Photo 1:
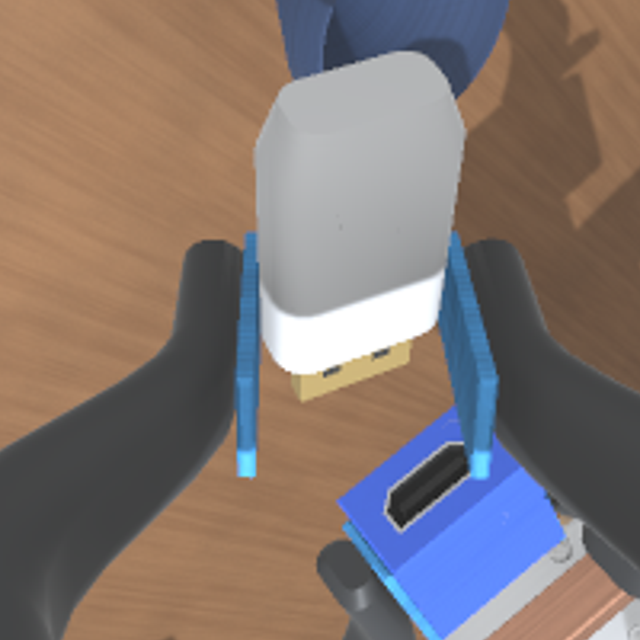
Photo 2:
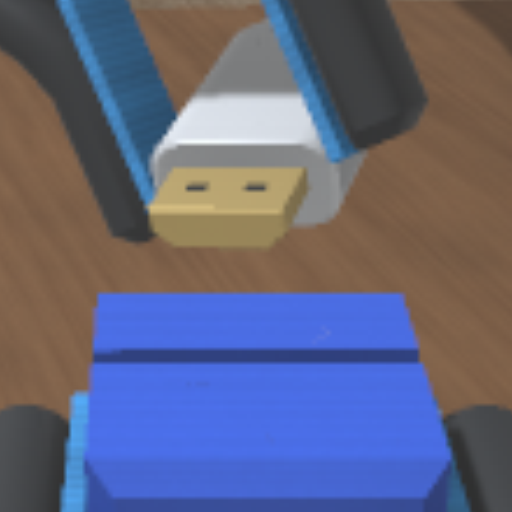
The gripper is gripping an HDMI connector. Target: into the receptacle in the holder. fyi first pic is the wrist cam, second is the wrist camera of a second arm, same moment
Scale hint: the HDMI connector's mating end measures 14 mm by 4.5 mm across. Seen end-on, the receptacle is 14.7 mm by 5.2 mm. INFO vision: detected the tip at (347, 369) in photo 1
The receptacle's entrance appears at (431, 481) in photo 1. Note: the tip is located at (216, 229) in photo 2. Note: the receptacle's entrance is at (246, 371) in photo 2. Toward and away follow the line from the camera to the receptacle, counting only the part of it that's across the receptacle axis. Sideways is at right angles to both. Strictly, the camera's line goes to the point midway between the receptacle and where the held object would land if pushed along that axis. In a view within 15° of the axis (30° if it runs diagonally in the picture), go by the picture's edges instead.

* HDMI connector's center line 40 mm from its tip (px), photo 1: (361, 118)
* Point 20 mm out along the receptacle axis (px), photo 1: (388, 411)
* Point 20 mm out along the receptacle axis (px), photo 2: (236, 267)
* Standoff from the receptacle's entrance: 31.1 mm
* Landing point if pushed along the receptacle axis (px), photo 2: (228, 382)
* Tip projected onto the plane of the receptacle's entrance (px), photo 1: (418, 482)
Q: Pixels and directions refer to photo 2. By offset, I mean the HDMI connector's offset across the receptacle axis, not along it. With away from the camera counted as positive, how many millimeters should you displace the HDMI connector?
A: -0.9 mm
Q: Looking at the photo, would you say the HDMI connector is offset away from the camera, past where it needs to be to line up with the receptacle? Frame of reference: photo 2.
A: Yes
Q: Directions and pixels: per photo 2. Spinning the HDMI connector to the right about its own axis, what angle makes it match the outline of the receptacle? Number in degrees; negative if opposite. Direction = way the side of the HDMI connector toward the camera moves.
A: 8.9
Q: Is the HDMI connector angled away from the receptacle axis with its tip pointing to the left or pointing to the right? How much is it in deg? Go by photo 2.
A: Left, 19.5°
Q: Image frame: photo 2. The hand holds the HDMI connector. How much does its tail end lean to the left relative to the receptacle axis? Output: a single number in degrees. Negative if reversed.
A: -19.5
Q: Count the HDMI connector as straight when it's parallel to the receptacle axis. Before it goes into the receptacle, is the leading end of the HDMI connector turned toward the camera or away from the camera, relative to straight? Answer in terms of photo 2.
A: away
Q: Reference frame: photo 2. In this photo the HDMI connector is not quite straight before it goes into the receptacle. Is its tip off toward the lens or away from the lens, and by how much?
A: Away from the lens, 6.9°
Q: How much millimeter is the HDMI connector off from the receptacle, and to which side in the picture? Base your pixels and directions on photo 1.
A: 1.6 mm to the left
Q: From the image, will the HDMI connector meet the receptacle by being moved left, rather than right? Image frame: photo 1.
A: No
